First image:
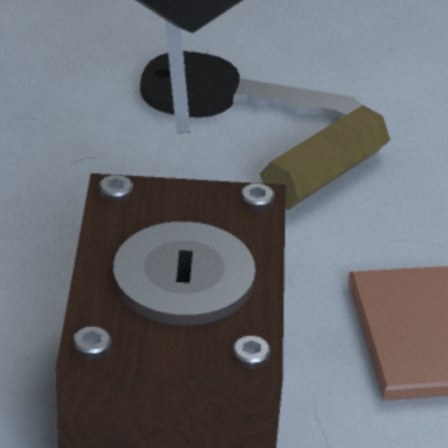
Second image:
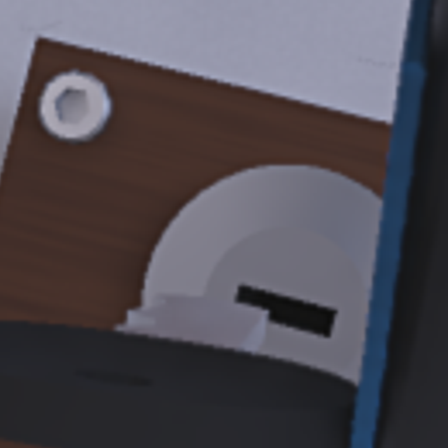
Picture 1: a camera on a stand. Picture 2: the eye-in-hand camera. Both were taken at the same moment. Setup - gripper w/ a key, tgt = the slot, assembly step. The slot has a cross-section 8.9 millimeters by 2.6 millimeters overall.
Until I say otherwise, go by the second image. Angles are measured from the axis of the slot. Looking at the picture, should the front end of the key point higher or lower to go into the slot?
lower
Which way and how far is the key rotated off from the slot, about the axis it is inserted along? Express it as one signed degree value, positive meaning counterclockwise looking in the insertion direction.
+6°
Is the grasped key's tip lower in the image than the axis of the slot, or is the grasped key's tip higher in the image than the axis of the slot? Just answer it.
Lower
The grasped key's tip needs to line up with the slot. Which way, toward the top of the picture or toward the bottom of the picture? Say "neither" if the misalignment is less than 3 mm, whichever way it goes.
neither
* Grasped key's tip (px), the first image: [183, 127]
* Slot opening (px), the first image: [184, 266]
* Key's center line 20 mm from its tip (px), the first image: [174, 34]
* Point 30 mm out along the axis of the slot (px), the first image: [189, 131]
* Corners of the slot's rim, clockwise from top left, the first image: [178, 250], [193, 250], [190, 283], [175, 282]
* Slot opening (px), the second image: [284, 310]
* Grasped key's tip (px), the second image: [211, 313]
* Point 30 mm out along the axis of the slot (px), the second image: [217, 299]
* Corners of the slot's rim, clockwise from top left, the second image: [239, 283], [337, 309], [330, 338], [231, 311]
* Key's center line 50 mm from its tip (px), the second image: [112, 406]
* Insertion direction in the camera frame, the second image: [0.23, 0.03, 0.97]
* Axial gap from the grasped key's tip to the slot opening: 30.6 mm
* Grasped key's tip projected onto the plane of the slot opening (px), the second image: [280, 322]
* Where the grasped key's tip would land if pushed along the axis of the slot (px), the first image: [178, 266]
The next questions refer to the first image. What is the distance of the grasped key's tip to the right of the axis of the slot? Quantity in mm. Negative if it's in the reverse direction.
-1.1
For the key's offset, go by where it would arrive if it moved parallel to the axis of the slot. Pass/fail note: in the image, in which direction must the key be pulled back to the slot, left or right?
Right
